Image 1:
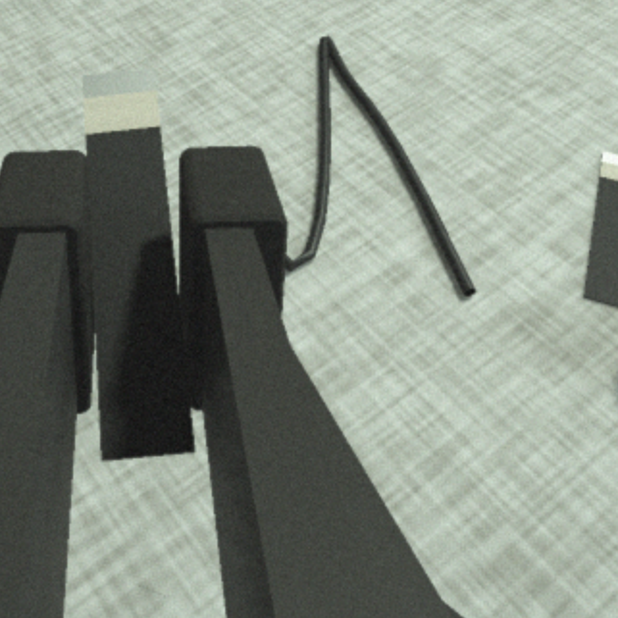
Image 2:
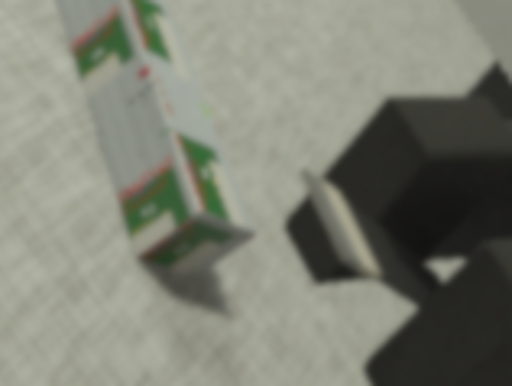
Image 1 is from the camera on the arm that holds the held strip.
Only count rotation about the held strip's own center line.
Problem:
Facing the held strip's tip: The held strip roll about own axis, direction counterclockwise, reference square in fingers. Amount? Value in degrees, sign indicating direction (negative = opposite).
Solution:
-4
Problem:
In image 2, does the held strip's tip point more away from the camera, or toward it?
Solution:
toward
